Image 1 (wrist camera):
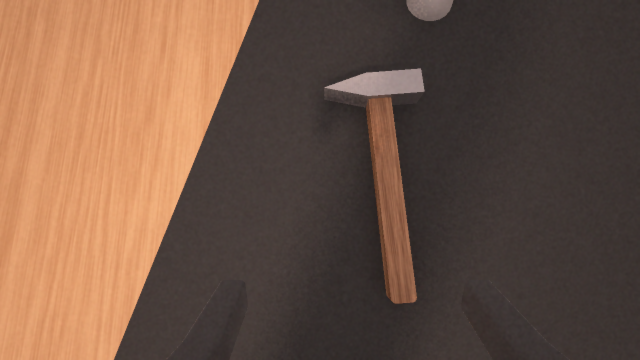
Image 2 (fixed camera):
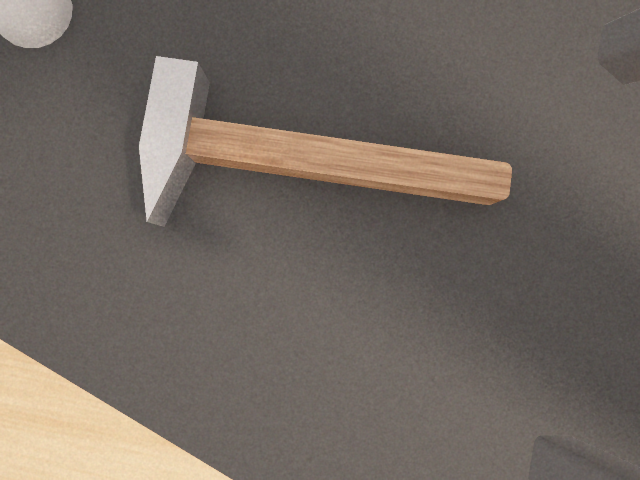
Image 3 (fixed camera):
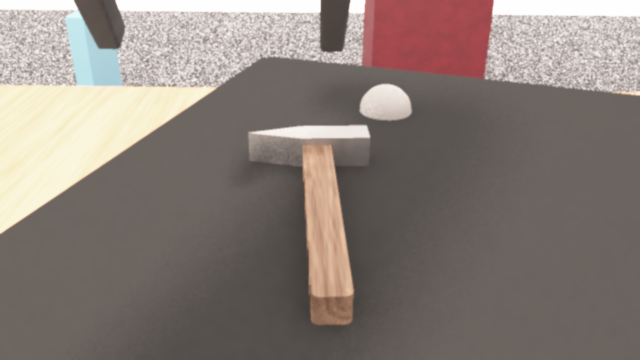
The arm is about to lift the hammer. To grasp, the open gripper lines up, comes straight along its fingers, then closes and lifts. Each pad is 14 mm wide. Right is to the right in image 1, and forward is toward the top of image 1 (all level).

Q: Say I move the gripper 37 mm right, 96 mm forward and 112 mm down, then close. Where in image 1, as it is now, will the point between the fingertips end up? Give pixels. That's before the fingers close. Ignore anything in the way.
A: [382, 143]

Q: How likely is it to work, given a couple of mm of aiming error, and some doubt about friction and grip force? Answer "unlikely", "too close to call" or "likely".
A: likely
